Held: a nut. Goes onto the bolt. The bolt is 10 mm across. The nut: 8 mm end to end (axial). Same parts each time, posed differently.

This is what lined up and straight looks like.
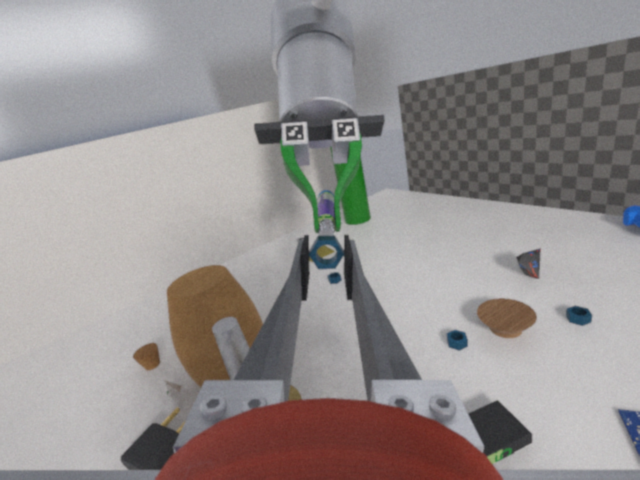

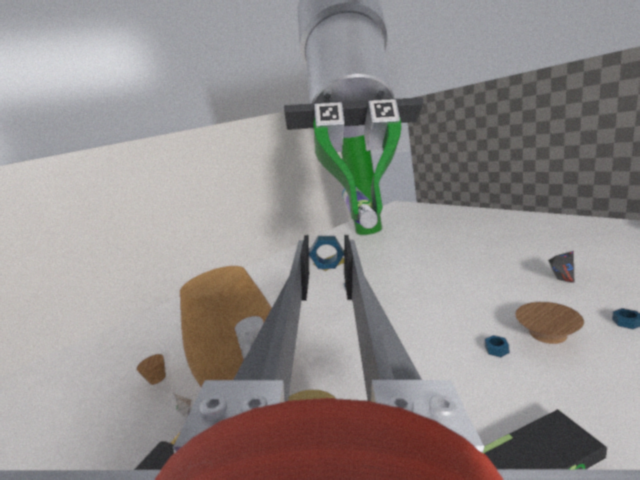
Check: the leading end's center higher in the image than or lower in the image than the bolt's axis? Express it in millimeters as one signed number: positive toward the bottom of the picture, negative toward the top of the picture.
15.1

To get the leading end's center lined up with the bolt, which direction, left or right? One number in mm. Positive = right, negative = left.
23.2

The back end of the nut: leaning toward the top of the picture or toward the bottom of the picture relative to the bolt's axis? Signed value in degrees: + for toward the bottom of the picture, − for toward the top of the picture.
4

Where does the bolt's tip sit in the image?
(368, 219)

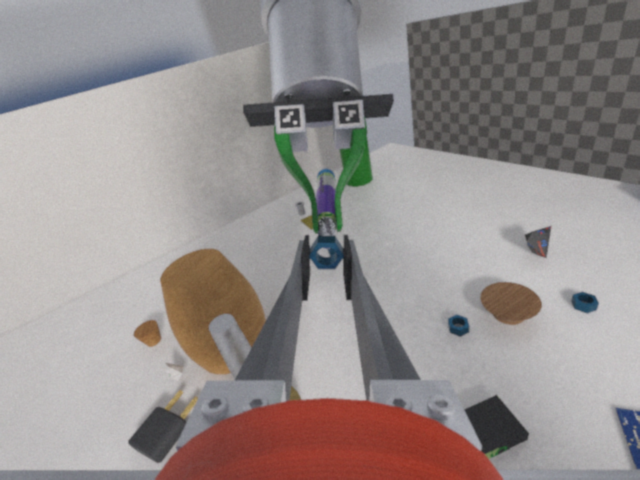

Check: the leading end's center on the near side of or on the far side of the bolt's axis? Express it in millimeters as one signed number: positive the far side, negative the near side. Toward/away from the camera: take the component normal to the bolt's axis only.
0.4

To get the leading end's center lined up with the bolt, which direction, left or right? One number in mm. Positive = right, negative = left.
0.0

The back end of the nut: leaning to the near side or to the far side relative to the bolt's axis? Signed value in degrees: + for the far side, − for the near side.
0

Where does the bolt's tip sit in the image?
(326, 241)

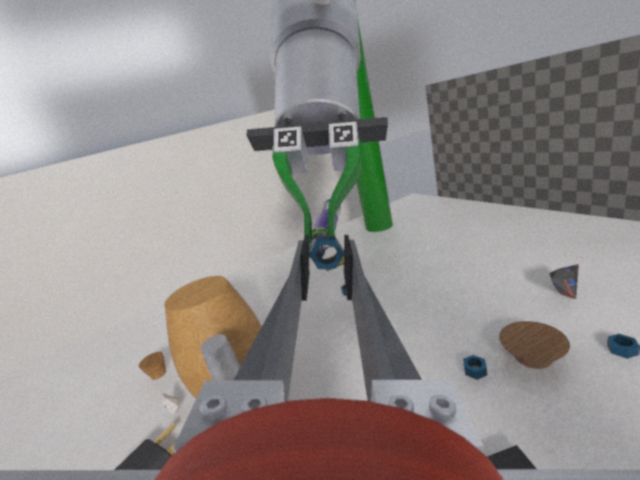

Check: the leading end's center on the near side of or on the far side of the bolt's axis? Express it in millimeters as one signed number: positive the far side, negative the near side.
-4.1

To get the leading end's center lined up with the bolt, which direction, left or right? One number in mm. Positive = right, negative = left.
-5.0

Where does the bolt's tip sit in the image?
(315, 252)

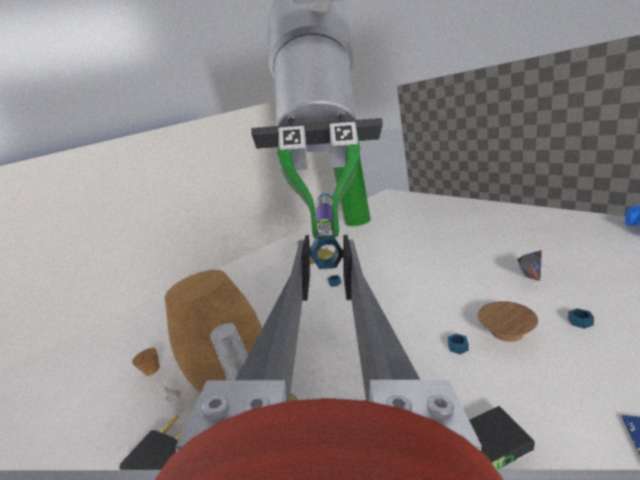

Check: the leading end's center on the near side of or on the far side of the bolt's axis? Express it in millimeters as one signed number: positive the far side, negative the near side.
-2.5

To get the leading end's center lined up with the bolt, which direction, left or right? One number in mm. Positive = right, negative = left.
-0.3

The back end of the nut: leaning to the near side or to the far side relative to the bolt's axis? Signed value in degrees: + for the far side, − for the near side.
-1

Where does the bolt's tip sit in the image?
(324, 241)

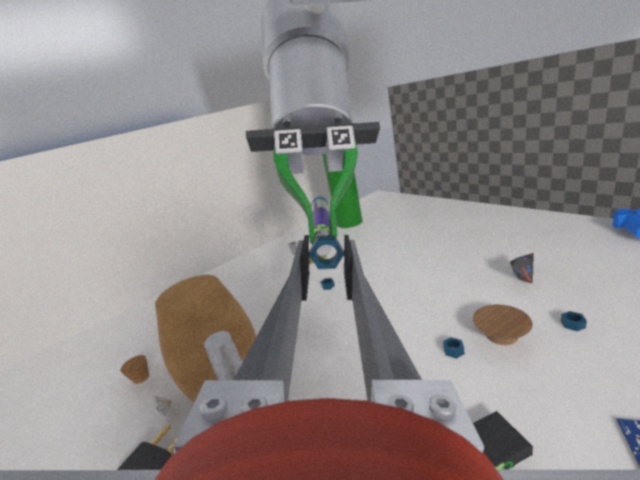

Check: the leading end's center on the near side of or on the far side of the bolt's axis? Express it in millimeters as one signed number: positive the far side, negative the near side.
-4.7

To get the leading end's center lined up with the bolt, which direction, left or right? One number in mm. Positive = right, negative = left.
-2.1

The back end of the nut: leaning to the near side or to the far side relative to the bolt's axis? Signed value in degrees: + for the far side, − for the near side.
0

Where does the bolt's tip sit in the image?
(322, 248)

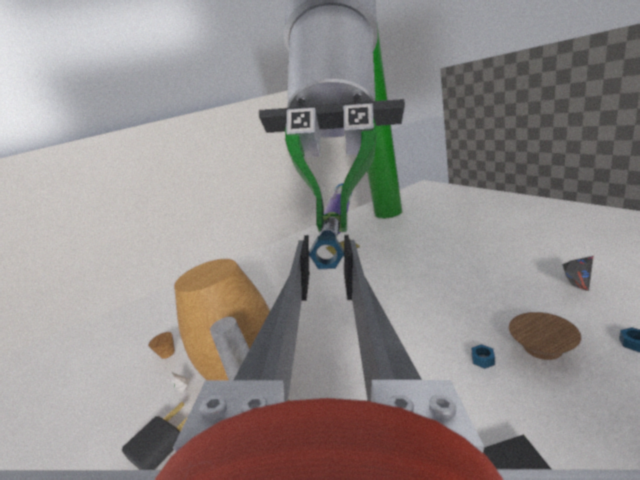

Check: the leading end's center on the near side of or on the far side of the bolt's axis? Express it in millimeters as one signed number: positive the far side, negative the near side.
5.9

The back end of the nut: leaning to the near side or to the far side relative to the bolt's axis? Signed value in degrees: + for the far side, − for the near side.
-4

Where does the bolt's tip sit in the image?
(327, 237)

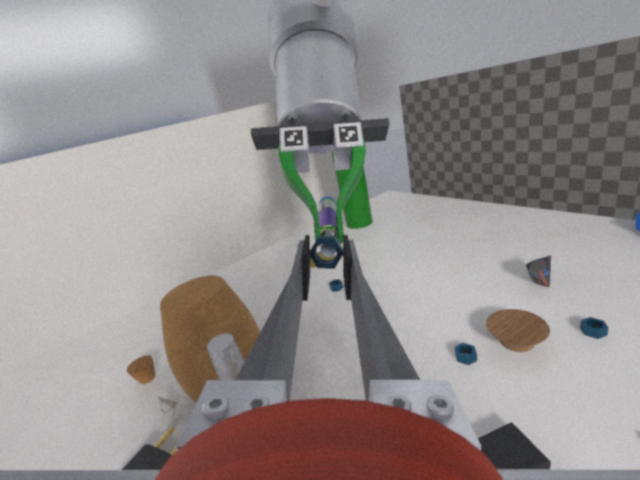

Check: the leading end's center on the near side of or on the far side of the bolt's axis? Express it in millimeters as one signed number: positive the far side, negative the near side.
-2.3

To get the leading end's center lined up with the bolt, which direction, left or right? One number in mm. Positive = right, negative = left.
0.7

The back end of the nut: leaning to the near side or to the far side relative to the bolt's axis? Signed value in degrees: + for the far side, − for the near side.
-8

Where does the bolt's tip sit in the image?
(328, 249)
